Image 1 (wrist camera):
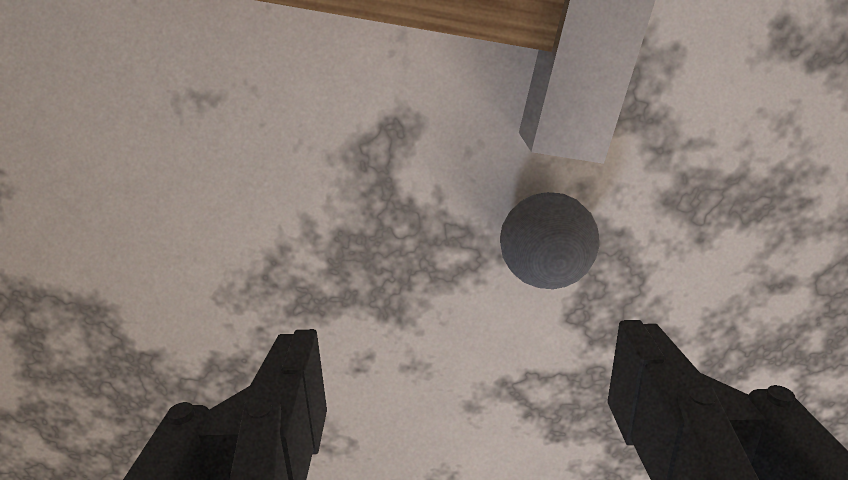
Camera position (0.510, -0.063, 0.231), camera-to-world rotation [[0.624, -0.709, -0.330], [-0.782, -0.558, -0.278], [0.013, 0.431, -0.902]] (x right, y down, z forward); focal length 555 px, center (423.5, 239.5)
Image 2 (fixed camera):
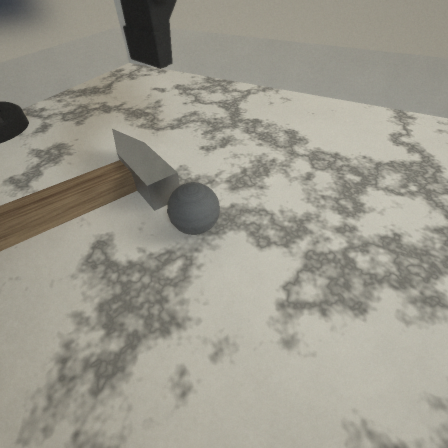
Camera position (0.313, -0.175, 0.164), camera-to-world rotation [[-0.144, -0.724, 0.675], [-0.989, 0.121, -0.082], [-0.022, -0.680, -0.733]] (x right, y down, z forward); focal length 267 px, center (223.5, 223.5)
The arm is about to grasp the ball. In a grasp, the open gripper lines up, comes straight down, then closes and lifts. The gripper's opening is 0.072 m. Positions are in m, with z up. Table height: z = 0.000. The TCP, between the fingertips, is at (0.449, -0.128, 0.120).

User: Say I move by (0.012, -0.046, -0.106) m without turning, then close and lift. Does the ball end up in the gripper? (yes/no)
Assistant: yes
